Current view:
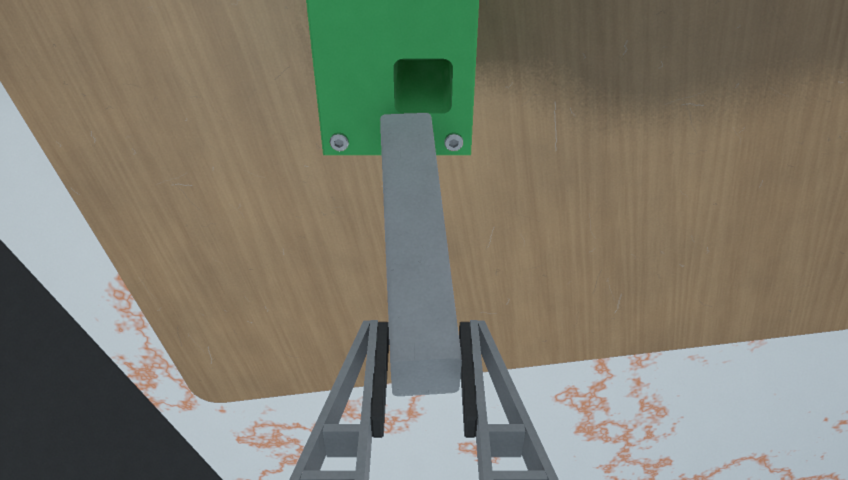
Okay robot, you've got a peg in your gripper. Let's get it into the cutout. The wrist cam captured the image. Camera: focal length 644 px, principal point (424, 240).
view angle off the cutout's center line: 24 degrees
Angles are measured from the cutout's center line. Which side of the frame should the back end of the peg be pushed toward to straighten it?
Left
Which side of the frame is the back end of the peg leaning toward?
Right
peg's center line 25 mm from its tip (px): (411, 194)
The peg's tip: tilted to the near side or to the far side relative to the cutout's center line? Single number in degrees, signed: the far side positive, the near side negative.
-11
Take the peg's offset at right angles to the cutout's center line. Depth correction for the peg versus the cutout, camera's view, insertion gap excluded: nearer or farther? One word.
nearer
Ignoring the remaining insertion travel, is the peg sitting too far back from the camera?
Yes.
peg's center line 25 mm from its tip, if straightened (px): (403, 180)
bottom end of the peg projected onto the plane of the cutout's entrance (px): (406, 127)
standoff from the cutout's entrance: 3.8 mm
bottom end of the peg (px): (406, 133)
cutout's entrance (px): (423, 86)
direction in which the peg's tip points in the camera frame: [-0.07, -0.75, 0.66]
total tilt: 12 degrees
